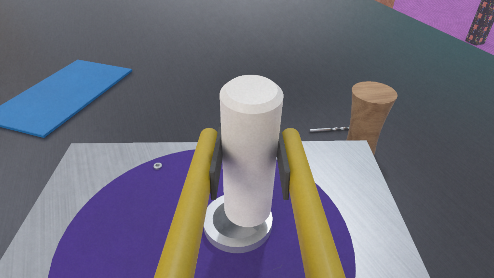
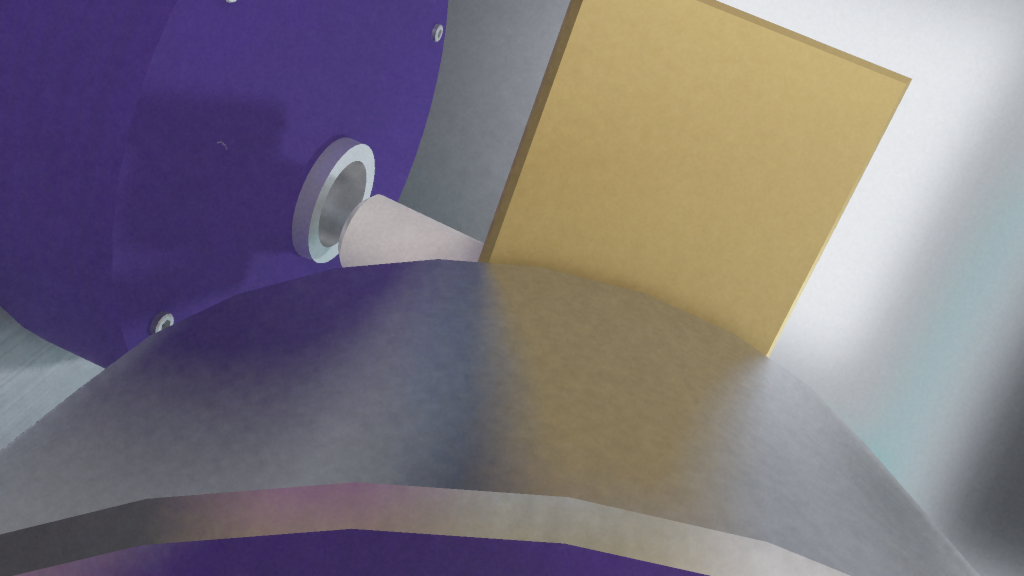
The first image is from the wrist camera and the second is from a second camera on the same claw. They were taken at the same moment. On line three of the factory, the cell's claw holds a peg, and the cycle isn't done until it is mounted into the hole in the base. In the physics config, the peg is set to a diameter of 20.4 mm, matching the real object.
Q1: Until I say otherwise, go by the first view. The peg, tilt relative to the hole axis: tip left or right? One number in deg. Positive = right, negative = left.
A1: -1
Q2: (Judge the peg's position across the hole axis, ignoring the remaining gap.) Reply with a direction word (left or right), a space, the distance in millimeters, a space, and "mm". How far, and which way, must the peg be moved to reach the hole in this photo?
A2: left 4.4 mm
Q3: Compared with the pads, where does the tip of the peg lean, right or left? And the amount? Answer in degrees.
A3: Left, 1 degree
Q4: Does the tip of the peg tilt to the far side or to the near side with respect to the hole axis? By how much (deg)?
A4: Far side, 5 degrees
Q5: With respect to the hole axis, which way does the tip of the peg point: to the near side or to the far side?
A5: Far side
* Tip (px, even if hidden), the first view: (247, 209)
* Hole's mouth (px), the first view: (237, 217)
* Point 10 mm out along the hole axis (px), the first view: (237, 202)
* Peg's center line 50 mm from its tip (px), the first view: (250, 122)
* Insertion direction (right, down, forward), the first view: [-0.01, 0.78, 0.62]
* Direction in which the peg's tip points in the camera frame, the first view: [-0.02, 0.73, 0.69]
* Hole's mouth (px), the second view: (343, 204)
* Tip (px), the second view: (357, 229)
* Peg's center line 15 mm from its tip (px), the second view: (410, 255)
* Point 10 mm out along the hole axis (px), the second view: (380, 220)
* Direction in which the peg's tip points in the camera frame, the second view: [-0.88, -0.43, 0.19]
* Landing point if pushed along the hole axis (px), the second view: (338, 221)
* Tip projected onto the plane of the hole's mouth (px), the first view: (247, 217)
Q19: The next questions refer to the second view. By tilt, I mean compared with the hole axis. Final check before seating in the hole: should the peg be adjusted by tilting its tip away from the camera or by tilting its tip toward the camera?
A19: It should be adjusted by tilting its tip 4° toward the camera.
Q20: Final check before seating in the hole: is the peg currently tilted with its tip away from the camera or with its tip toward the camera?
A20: It is tilted with its tip 4° away from the camera.
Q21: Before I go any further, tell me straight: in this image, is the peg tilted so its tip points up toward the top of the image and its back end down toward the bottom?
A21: Yes
